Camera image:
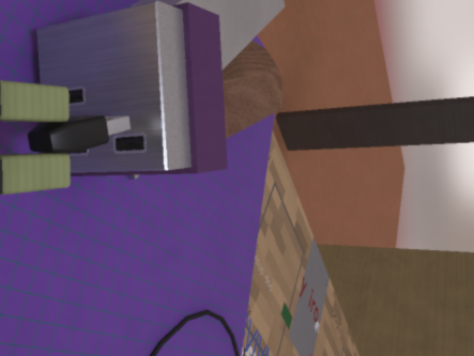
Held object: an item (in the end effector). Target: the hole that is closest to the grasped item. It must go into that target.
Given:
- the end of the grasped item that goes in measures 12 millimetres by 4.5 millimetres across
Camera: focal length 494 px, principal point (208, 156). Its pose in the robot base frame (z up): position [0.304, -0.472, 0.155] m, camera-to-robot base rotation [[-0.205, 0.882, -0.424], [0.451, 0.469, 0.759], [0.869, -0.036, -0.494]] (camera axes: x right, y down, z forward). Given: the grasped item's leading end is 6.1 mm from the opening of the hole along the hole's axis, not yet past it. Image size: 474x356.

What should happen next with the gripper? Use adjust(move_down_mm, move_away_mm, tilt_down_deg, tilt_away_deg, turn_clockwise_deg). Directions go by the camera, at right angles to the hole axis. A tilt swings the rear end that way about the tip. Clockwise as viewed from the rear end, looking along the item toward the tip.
adjust(7.0, -0.5, -10, -2, -2)
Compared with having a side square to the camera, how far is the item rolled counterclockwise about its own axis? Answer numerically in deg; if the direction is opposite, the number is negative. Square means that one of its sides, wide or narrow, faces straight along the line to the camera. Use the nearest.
-9
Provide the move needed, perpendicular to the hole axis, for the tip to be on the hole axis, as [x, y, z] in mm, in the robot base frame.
[6.0, 3.6, 0.1]
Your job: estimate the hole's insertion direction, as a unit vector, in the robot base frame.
[-0.51, 0.86, 0.00]
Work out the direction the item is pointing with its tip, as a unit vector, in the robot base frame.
[-0.65, 0.76, 0.04]
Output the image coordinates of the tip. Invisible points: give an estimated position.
(116, 123)
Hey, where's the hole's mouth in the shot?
(129, 143)
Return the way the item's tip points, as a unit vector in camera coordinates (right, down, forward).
[0.51, -0.22, 0.83]
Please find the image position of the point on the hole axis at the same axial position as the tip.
(117, 144)
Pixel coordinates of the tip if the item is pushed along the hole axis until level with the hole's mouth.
(127, 123)
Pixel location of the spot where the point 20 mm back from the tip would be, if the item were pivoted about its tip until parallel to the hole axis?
(71, 122)
